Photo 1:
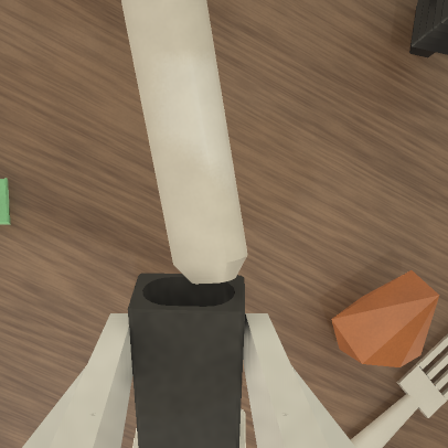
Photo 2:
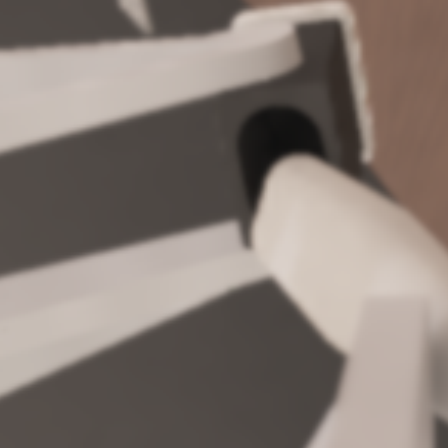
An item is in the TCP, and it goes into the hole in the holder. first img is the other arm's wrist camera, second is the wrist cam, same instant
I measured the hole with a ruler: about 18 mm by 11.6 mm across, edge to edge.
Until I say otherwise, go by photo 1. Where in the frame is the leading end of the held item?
(213, 279)
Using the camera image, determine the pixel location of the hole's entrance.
(188, 291)
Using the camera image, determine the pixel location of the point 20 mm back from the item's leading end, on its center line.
(194, 174)
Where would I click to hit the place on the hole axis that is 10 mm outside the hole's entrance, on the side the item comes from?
(187, 243)
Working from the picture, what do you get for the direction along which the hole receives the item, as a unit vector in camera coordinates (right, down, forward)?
[0.01, 0.85, 0.52]
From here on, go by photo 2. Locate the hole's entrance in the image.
(284, 169)
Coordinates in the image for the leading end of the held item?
(289, 210)
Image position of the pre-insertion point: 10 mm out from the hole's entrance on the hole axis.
(278, 194)
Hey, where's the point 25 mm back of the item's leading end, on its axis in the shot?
(319, 235)
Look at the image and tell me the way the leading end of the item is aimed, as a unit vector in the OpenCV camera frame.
[-0.26, -0.17, 0.95]
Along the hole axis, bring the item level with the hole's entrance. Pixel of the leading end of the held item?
(291, 203)
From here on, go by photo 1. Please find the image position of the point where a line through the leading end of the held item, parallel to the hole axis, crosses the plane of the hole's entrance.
(213, 291)
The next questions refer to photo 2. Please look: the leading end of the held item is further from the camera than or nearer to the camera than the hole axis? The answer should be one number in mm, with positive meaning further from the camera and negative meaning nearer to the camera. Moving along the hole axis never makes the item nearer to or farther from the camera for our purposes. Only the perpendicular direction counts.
4.5
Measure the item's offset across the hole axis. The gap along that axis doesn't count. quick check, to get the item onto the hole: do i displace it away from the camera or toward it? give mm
toward the camera, 4.5 mm
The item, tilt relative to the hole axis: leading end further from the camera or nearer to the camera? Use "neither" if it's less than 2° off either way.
further
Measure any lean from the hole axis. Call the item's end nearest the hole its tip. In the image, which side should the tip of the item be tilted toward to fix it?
Right
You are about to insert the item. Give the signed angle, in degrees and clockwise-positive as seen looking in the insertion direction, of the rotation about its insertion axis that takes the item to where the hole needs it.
-27°
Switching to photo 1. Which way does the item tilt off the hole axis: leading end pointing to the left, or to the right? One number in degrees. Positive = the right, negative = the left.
10
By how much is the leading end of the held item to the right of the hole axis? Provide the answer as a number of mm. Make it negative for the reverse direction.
4.8
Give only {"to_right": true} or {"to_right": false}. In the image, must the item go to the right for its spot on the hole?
{"to_right": false}
